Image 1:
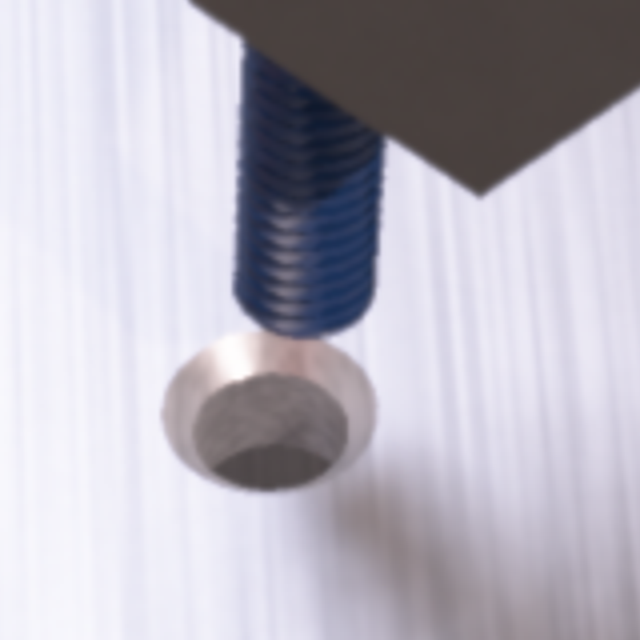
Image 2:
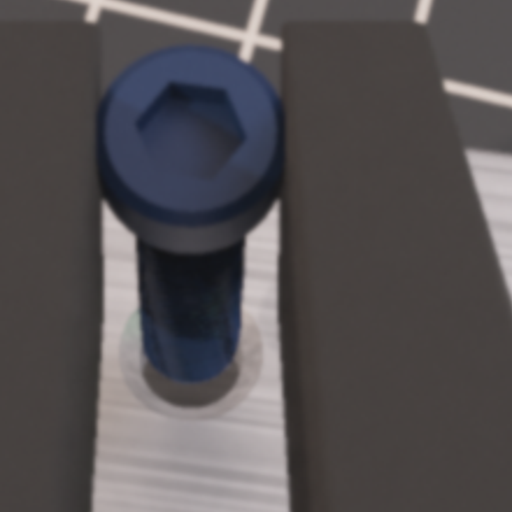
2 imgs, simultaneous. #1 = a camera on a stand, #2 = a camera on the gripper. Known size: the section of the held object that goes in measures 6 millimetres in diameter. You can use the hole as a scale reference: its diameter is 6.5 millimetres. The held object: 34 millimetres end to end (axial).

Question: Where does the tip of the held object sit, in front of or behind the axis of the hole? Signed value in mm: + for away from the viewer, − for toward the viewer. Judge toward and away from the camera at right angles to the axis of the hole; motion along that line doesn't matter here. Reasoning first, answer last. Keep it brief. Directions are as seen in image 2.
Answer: Image 2: tip at (190, 337), hole at (191, 352)
Image 1: tip at (304, 290), hole at (269, 411)
Let g be the gap along the axis, d the offset away from image 2's camera, and s the offset to the right in image 2
s ≈ 0.0 mm
In image 2 it looks 0.9 mm out along the axis: 0.33 g + 0.94 d = 0.9
In image 1 it looks 4.9 mm out along the axis: 0.65 g - 0.12 d + 0.75 s = 4.9
Solving: g = 7.2 mm, d = -1.6 mm
Answer: -1.6
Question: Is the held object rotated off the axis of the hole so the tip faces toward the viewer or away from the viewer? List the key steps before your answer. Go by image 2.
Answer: Tip at (190, 337)
30 mm back along its center line: (190, 162)
If it were straight, that would be at (190, 128)
The difference has a component of 33.4 px toward the viewer
At about 18.69 px/mm, that's 33.4 / 18.69 = 1.8 mm
Its tail end leans asin(1.8 / 30) = 3° that way, so its tip points away from the viewer
Answer: away
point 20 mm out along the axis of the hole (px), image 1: (255, 77)
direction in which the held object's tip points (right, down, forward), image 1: [-0.10, 0.67, 0.74]
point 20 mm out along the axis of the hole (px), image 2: (191, 230)
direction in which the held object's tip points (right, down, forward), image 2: [0.00, 0.40, 0.92]
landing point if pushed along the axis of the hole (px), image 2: (190, 377)
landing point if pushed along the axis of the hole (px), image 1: (308, 405)
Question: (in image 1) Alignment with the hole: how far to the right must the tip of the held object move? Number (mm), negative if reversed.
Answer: -1.6
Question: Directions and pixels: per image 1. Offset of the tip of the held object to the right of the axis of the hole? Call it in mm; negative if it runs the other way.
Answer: 1.6
